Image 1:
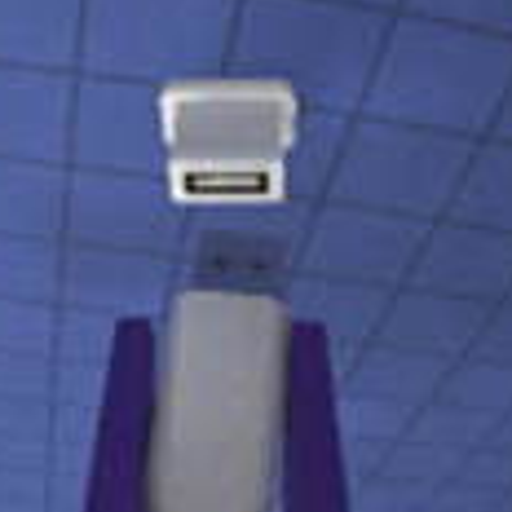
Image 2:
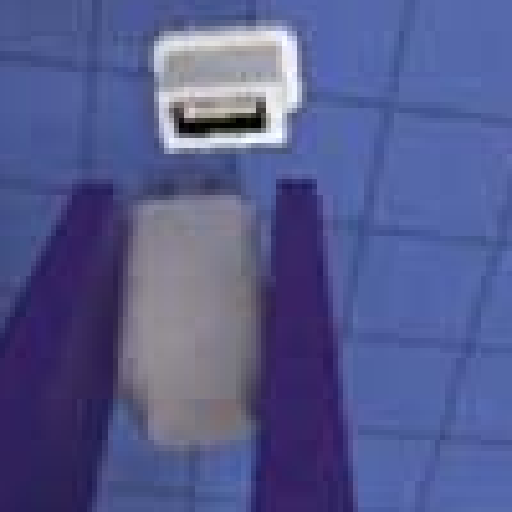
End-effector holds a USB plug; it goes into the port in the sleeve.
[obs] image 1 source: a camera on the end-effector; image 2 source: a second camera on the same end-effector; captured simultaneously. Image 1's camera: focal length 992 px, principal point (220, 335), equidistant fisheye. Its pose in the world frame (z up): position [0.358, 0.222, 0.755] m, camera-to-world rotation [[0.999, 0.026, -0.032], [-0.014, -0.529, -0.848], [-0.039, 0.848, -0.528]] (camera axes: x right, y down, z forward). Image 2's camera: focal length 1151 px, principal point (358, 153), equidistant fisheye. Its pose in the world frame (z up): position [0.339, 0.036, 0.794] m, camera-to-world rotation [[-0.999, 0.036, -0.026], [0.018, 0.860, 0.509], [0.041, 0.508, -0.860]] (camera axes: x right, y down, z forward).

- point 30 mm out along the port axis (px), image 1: (217, 356)
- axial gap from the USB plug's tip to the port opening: 12.1 mm
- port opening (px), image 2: (220, 119)
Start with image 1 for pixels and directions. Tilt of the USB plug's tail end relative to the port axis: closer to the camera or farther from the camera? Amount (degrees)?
farther, 0.7°
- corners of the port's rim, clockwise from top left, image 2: (171, 105), (265, 98), (269, 132), (176, 139)
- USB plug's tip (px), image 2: (192, 178)
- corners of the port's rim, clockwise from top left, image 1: (182, 171), (268, 171), (269, 194), (184, 194)
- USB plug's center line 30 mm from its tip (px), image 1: (215, 434)
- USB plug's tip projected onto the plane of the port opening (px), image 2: (199, 131)
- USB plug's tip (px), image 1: (243, 241)
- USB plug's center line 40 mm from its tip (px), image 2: (196, 388)
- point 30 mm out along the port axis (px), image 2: (204, 248)
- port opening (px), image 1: (226, 182)
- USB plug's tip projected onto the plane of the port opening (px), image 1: (245, 175)
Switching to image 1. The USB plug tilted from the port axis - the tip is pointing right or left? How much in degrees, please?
right, 5.1°
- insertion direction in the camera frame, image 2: [-0.04, -0.51, 0.86]
